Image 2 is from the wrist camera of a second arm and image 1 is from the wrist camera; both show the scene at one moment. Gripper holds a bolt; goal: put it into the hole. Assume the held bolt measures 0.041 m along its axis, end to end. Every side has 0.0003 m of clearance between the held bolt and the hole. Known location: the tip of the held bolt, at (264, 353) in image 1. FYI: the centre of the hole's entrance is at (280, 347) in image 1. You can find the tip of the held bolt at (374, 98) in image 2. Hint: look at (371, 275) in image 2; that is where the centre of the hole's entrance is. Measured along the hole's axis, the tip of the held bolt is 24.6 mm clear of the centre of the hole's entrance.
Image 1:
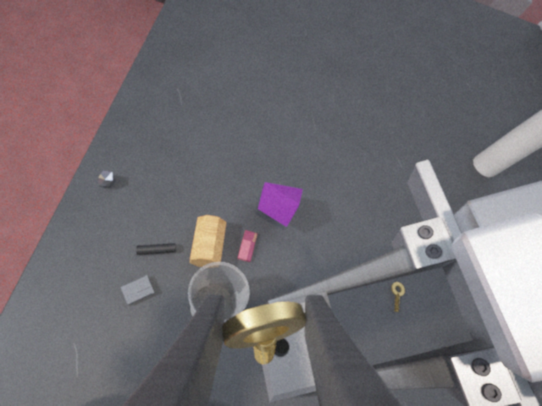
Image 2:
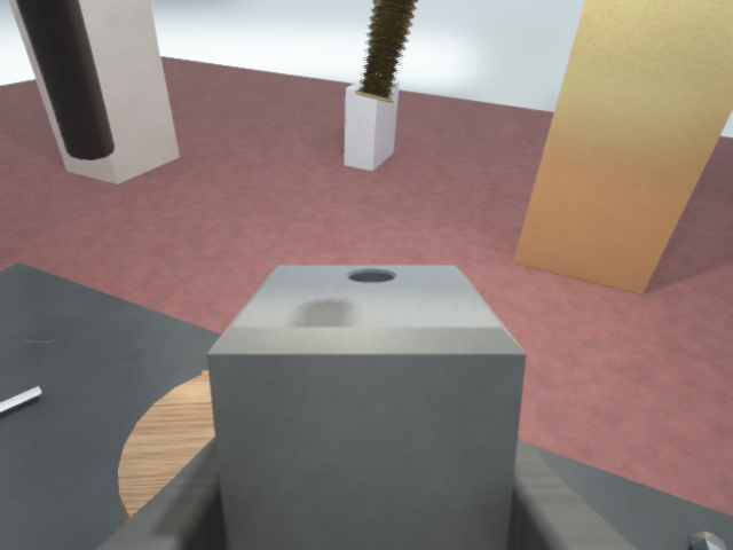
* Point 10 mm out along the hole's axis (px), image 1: (279, 349)
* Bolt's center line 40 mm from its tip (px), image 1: (264, 314)
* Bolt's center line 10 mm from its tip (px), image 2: (391, 18)
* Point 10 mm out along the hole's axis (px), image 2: (371, 206)
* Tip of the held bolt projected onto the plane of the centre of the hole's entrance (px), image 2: (373, 268)
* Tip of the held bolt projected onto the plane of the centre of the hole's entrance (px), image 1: (269, 348)

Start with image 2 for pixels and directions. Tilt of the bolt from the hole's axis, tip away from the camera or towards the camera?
Away

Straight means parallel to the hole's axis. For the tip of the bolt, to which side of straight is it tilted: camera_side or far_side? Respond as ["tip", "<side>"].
["tip", "far_side"]

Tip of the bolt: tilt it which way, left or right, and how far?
13° to the right

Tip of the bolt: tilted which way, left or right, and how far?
13° to the left

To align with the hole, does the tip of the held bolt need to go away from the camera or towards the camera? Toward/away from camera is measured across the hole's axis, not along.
Towards

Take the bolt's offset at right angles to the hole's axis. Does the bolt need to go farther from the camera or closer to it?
Closer to the camera, by 4.0 mm.

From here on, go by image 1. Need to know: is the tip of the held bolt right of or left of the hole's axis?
Left

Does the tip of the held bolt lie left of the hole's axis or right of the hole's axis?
Left
